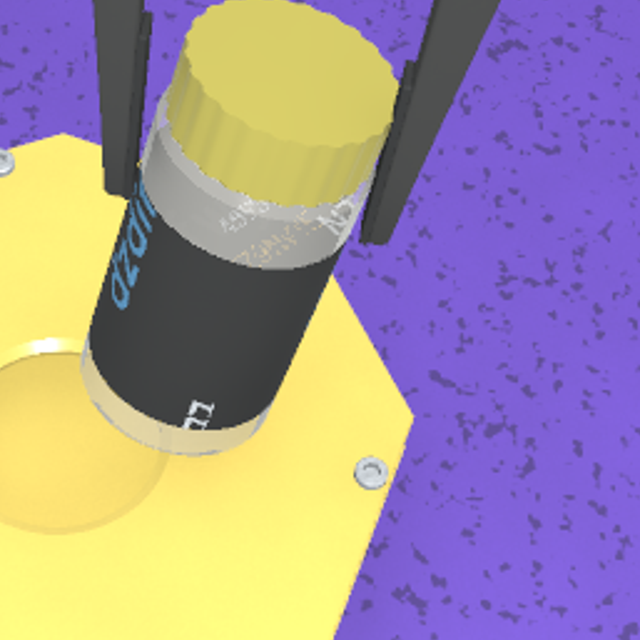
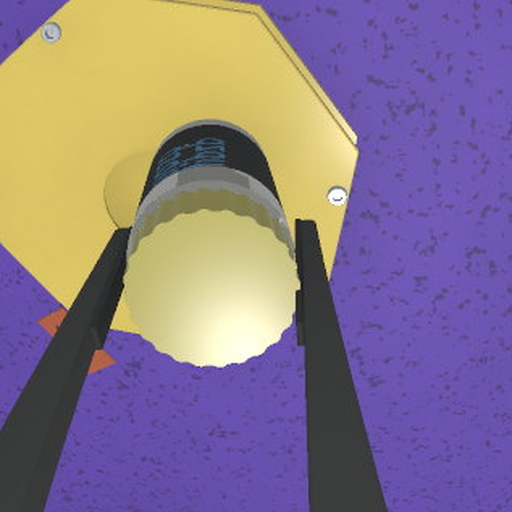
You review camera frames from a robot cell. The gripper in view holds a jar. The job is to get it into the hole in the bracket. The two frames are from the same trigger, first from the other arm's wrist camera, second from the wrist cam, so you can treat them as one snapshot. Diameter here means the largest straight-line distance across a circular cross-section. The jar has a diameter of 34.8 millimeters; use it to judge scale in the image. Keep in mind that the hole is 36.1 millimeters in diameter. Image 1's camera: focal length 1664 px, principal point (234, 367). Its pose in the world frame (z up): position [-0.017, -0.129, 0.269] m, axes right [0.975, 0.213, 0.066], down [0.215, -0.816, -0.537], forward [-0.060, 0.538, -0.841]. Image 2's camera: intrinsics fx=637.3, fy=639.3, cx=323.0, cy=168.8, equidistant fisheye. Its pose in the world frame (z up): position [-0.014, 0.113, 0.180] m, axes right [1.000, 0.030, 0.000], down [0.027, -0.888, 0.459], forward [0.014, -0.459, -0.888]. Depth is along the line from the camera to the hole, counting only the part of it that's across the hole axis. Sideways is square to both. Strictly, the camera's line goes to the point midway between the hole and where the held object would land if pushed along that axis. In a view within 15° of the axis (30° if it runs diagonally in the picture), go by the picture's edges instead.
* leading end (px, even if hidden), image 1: (174, 384)
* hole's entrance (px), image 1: (58, 433)
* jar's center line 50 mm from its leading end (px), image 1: (250, 182)
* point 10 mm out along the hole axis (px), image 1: (57, 403)
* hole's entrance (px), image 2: (157, 204)
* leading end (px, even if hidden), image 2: (209, 176)
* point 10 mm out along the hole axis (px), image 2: (150, 221)
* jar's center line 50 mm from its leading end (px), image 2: (210, 243)
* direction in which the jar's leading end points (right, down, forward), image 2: [-0.17, -0.28, 0.94]
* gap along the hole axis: 4.0 mm
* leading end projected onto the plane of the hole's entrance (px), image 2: (211, 169)
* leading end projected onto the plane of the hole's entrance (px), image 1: (173, 395)
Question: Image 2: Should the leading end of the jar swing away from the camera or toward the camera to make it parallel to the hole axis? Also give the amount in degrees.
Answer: toward, 14°
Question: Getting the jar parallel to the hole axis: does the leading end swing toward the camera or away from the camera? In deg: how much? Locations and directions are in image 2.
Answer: toward, 14°
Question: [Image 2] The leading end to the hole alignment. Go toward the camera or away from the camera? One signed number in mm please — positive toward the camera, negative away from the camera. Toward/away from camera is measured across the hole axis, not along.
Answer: -18.6
